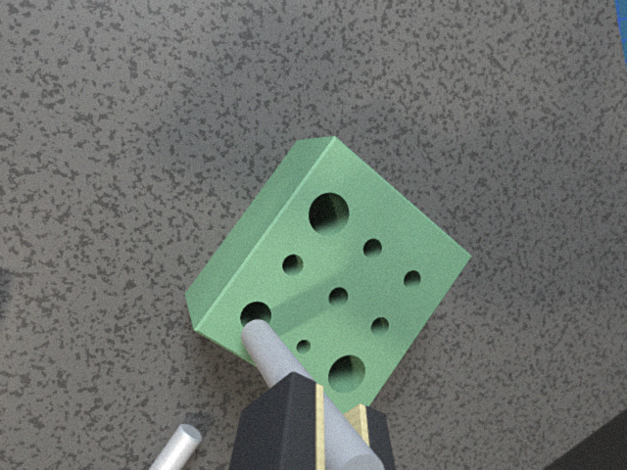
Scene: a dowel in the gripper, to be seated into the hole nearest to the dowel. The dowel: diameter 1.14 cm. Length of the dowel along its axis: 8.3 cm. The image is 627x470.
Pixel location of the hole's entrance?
(255, 316)

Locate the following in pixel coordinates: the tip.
(256, 334)

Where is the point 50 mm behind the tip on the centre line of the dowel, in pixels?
(303, 401)

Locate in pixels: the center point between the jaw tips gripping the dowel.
(313, 413)

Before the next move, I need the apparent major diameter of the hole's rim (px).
32 px

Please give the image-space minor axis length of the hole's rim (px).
29 px

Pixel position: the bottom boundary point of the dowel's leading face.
(256, 349)

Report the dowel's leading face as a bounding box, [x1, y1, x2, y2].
[241, 319, 271, 349]

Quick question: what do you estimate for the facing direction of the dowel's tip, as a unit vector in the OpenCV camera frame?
[-0.36, -0.15, 0.92]

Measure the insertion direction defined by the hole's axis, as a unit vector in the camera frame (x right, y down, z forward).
[-0.33, -0.16, 0.93]

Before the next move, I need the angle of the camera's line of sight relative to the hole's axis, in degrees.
22.6°

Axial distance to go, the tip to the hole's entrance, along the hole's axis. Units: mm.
1.6 mm

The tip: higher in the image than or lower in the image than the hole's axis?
lower

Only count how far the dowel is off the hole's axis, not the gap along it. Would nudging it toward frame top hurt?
No

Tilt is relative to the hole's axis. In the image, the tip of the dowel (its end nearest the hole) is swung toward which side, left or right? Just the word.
left

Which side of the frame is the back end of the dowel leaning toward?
Right
